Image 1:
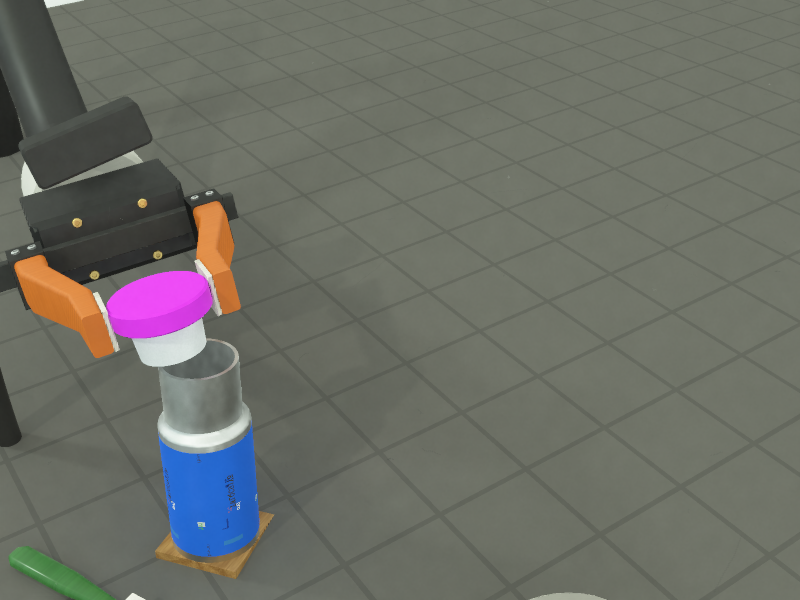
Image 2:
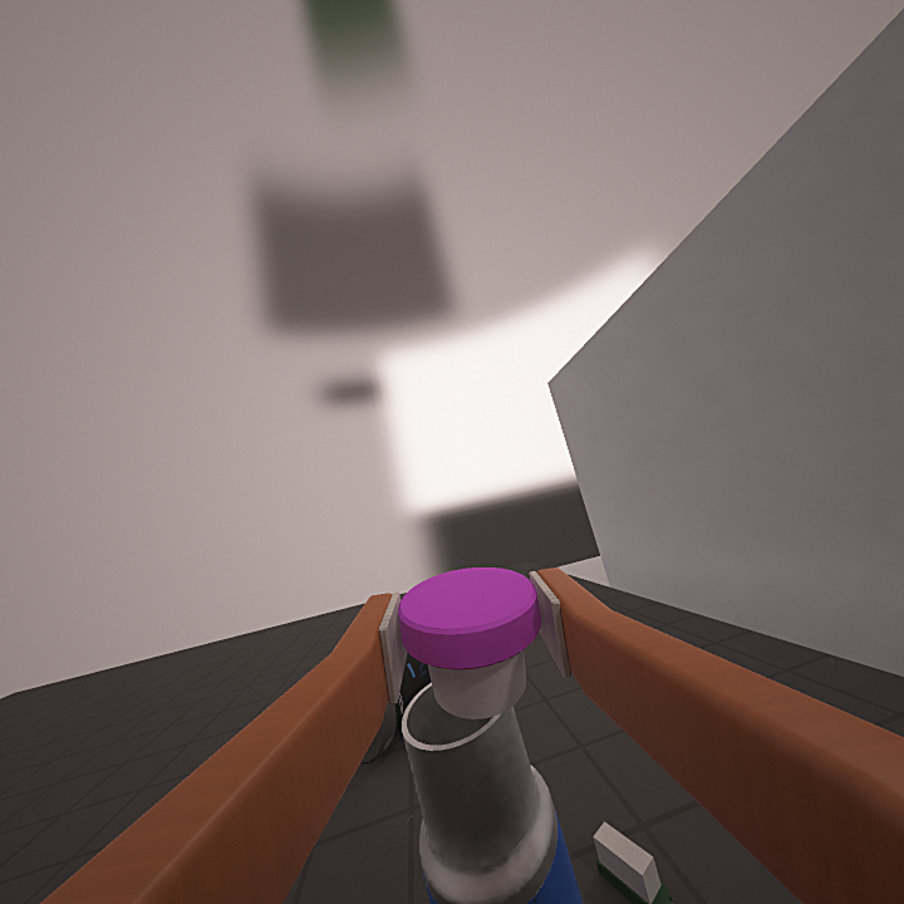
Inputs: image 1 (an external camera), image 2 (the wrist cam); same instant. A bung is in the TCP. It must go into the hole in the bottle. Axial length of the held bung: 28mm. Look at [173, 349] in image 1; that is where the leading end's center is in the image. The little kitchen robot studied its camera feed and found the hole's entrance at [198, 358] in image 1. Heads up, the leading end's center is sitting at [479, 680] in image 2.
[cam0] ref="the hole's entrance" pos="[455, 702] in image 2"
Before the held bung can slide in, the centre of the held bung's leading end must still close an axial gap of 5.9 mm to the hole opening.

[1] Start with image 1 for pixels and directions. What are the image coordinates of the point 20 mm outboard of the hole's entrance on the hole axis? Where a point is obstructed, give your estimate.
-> [194, 319]
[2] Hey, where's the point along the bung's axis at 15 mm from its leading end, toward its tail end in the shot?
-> [164, 319]
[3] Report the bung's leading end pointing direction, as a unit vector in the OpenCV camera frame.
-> [0.16, 0.88, 0.44]
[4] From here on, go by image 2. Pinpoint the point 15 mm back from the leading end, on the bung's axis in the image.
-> [472, 632]
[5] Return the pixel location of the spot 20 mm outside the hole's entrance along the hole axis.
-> [437, 639]
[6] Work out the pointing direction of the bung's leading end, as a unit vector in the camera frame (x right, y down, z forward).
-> [0.15, 0.99, -0.04]
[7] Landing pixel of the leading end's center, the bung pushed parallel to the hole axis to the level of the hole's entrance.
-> [484, 699]
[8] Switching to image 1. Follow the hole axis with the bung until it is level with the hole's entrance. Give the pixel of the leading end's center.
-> [174, 360]
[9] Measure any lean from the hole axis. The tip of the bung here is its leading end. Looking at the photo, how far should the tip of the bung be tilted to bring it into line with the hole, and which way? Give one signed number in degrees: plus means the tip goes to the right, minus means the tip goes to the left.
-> -9°
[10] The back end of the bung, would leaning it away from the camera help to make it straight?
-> No
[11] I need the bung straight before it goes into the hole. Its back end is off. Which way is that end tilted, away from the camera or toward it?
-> Away from the camera.
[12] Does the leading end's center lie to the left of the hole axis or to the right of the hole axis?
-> Left
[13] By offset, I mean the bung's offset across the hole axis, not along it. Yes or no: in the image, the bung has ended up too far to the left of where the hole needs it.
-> Yes
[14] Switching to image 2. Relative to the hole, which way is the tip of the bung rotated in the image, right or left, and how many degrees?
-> Left, 7 degrees
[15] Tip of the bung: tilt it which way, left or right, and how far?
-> 7° to the right
